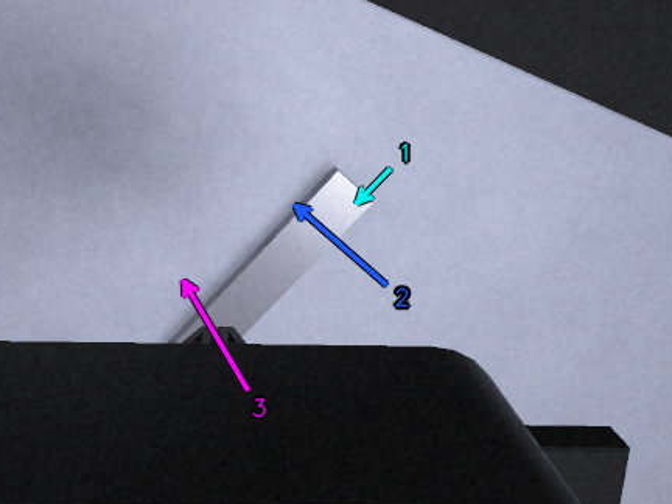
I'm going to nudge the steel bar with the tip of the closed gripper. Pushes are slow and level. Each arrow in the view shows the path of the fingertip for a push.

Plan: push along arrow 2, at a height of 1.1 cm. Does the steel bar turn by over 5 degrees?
Yes.
